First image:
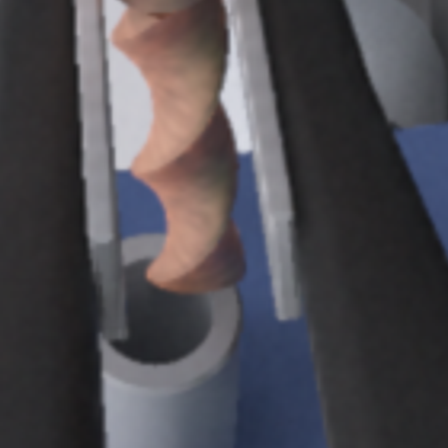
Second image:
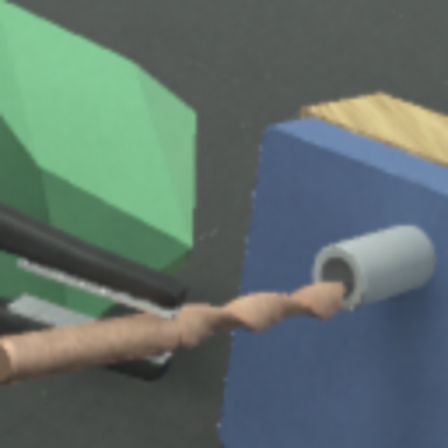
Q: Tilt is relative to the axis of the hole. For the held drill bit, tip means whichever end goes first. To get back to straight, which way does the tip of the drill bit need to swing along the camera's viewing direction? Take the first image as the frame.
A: Toward the camera

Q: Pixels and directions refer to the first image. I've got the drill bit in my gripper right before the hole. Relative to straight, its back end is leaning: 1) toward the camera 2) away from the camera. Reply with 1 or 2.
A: 1

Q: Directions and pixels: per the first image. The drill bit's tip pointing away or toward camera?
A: away

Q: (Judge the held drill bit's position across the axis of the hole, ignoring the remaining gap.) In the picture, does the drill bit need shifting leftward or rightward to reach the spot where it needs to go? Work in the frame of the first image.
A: It needs shifting leftward.

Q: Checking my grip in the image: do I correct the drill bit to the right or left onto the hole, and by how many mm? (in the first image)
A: Left, 2.9 mm

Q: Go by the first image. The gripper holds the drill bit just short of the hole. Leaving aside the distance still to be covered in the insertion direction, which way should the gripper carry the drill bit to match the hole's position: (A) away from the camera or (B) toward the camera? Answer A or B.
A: B

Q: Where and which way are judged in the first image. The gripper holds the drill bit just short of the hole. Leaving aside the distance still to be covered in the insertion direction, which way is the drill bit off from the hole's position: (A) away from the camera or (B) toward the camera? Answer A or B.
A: A

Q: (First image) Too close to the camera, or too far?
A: Too far.

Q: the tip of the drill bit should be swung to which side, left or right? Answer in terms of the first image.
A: left
